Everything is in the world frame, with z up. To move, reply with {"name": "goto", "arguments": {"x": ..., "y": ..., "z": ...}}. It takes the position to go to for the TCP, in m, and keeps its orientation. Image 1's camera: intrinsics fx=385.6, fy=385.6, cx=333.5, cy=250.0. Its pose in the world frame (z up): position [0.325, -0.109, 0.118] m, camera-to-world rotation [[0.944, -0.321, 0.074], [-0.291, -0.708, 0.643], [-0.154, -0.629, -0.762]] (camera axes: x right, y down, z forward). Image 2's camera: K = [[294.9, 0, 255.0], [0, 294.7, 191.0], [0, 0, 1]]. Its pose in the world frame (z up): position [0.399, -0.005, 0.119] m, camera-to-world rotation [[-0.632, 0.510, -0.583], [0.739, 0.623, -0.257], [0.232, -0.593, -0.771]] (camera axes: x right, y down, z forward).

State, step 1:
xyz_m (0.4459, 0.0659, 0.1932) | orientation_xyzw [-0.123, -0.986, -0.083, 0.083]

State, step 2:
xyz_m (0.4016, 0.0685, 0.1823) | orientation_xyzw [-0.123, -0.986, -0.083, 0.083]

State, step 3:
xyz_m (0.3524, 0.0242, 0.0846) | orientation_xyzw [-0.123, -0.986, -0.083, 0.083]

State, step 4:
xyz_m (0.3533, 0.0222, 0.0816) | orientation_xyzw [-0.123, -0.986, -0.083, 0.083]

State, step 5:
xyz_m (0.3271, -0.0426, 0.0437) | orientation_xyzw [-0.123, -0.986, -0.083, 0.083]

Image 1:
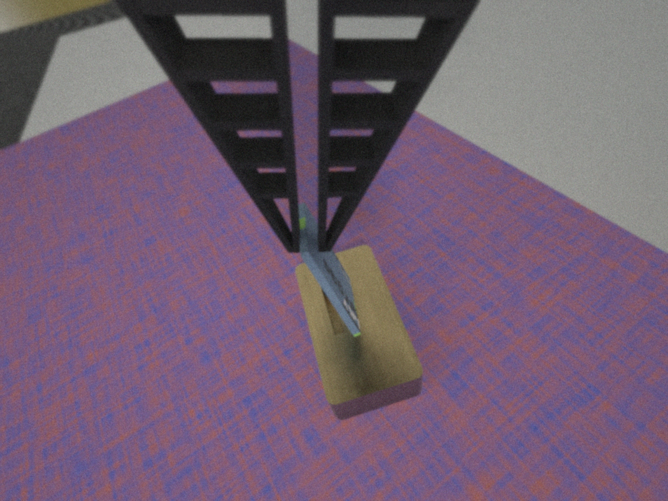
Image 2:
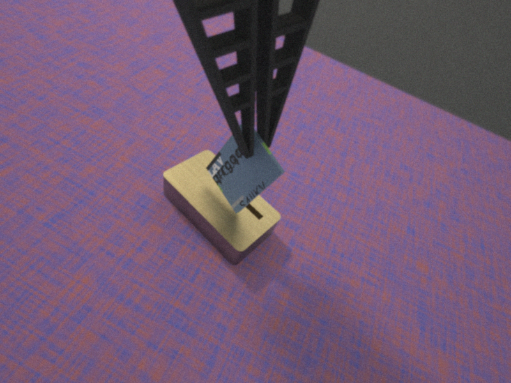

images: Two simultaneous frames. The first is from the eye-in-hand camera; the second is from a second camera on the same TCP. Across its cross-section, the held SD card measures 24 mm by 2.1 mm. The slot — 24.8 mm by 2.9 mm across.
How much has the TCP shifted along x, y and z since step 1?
(-0.1188, -0.1085, -0.1495)

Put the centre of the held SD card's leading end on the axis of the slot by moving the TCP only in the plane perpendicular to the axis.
{"name": "goto", "arguments": {"x": 0.3213, "y": -0.0353, "z": 0.0437}}
